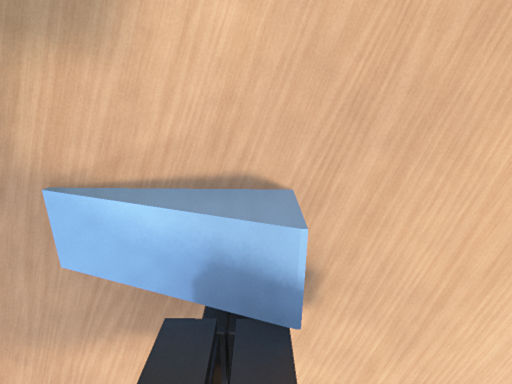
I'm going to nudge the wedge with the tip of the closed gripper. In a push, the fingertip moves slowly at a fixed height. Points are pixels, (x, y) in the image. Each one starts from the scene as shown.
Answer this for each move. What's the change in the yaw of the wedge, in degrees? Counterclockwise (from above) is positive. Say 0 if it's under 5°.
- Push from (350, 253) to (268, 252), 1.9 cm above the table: 0
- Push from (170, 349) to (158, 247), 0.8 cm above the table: -13
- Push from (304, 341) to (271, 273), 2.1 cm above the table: 23
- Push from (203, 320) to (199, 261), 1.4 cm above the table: 0
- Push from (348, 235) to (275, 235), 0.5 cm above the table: 0
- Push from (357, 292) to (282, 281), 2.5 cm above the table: 0
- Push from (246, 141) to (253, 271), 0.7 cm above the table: -33
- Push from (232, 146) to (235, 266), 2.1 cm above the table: -29
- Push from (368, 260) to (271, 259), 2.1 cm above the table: 0
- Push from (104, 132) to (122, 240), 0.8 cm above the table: 38
